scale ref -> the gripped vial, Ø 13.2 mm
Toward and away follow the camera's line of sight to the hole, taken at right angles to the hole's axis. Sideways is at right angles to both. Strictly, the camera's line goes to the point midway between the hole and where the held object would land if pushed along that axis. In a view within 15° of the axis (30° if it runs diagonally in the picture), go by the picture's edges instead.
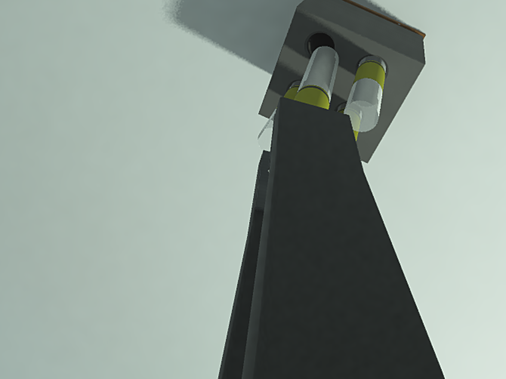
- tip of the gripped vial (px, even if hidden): [325, 58]
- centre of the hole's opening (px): [320, 47]
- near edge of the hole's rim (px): [327, 35]
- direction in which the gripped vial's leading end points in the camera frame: [0.15, -0.50, 0.85]
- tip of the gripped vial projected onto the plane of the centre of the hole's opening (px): [326, 55]
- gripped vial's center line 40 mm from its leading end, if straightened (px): [307, 91]

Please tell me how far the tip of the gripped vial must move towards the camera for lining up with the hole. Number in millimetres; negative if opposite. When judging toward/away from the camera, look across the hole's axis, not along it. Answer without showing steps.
2

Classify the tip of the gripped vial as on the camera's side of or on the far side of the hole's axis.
far side

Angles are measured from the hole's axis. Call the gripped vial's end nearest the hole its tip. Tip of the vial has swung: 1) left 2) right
1

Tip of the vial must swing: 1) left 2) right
2
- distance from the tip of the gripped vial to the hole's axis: 5 mm
